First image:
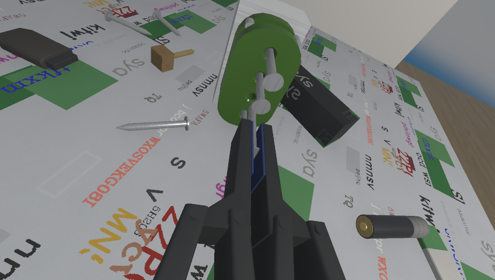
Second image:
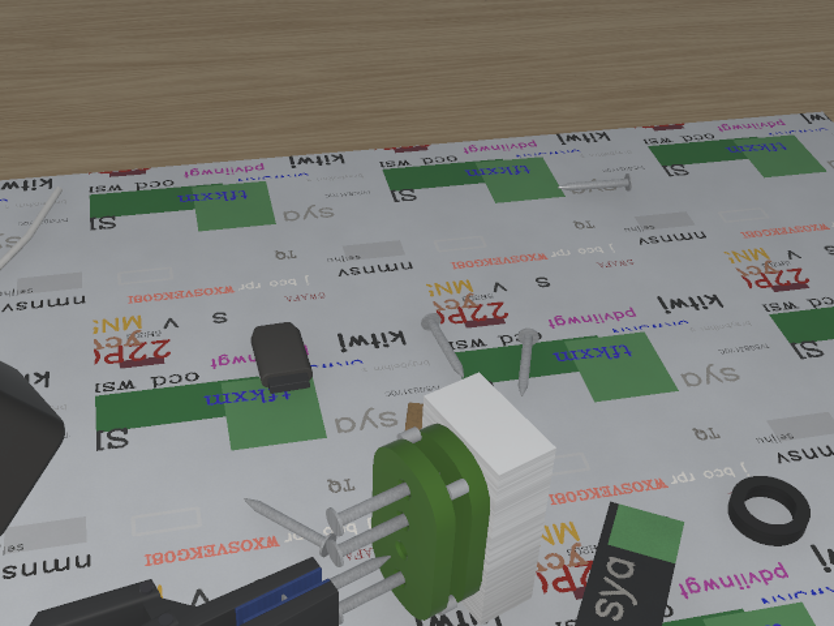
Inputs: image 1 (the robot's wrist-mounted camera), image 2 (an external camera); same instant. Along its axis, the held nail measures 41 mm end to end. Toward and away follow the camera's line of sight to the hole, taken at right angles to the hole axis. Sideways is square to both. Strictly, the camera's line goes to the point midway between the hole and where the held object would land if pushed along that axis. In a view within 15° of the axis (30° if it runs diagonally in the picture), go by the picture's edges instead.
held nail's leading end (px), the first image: [252, 101]
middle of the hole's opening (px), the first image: [251, 97]
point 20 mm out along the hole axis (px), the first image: [251, 118]
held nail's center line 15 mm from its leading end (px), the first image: [252, 118]
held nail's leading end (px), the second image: [390, 556]
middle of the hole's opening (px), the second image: [401, 550]
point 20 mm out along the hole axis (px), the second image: [352, 574]
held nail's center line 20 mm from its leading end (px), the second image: [340, 580]
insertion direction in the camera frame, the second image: [0.83, -0.32, 0.45]
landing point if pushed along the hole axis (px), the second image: [402, 550]
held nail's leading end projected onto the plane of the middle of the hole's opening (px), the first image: [252, 96]
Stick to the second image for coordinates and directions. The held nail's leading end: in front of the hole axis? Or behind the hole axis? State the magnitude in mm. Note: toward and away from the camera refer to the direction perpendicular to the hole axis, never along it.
in front, 0.6 mm
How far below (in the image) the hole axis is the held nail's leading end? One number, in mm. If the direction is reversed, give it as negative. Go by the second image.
0.2
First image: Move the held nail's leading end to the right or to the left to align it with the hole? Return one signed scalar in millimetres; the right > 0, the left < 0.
-0.6
